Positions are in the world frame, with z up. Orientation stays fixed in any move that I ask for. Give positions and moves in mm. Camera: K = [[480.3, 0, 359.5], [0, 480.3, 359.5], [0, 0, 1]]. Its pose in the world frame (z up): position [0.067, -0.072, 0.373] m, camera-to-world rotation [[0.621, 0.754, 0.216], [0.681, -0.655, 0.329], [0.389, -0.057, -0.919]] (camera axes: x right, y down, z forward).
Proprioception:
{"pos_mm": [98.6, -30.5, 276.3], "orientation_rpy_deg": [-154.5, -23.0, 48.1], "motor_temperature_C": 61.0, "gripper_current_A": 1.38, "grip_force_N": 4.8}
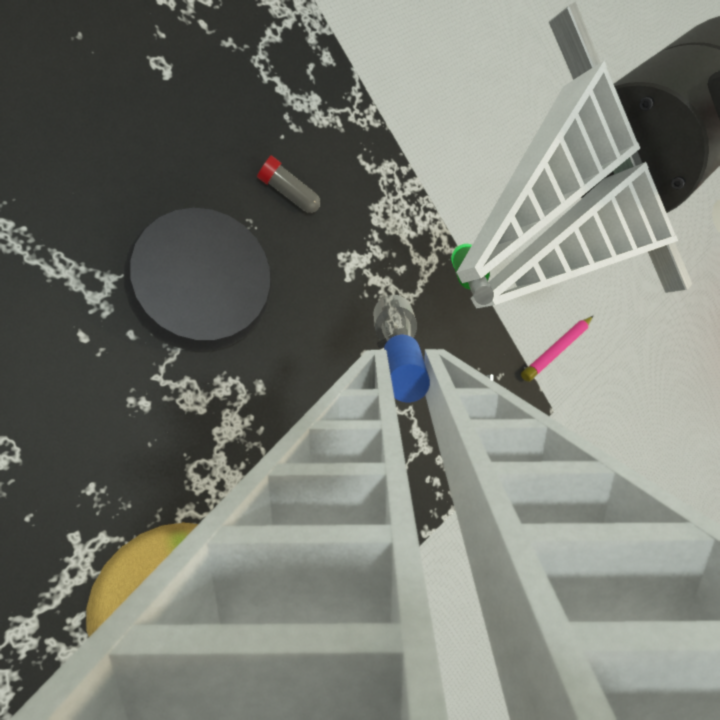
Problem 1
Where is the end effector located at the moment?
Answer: [98.6, -30.5, 276.3]
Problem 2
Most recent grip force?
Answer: 4.8 N
